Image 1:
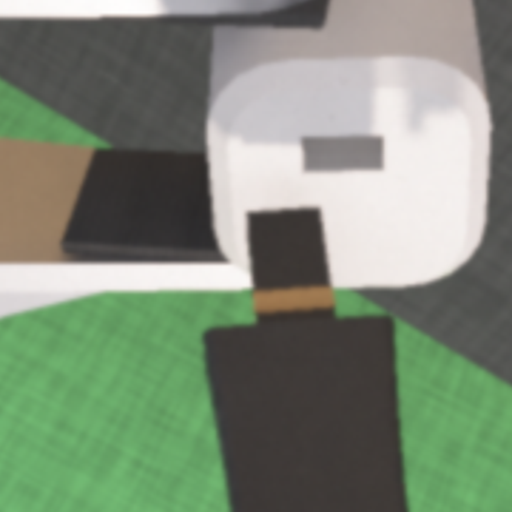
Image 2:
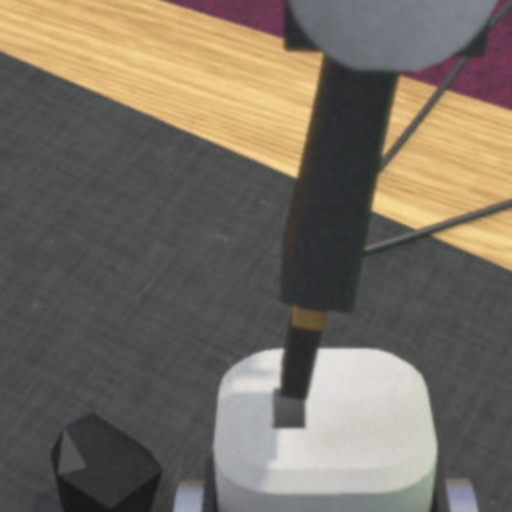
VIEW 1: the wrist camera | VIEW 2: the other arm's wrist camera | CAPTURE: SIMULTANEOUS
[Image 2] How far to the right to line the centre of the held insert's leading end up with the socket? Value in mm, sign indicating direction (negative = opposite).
-0.6
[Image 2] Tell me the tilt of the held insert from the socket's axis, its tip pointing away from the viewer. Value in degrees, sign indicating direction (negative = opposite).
-5
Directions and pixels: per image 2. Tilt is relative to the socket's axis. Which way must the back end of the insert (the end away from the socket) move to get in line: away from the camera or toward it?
Toward it
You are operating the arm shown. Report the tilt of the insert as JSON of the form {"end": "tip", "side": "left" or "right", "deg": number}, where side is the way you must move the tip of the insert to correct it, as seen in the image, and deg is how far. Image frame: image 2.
{"end": "tip", "side": "right", "deg": 10}
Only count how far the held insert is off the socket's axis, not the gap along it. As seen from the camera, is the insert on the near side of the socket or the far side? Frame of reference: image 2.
near
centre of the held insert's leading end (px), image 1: [283, 219]
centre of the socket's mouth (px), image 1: [343, 154]
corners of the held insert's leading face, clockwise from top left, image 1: [244, 210], [321, 204], [320, 228], [245, 234]
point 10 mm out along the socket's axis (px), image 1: [345, 218]
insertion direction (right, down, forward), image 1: [0.00, -0.69, 0.72]
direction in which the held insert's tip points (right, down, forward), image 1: [-0.09, -0.80, 0.59]
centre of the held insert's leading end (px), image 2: [293, 382]
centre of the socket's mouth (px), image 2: [289, 407]
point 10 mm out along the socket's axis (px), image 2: [288, 346]
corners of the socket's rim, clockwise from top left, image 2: [273, 387], [304, 387], [305, 427], [272, 428]
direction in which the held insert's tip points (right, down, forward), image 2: [-0.17, 0.84, 0.51]
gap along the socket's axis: 9.1 mm
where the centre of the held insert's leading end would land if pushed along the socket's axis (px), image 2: [293, 438]
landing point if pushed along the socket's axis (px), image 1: [283, 161]
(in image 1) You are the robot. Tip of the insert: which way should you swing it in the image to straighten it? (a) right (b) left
a
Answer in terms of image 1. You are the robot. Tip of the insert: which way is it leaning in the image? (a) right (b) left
b
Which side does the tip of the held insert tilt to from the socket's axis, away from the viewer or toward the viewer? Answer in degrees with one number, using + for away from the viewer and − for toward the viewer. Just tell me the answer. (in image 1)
-10
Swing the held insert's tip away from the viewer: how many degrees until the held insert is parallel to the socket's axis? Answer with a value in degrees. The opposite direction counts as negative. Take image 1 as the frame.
+10
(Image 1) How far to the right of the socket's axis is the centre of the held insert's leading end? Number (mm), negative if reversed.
-5.8
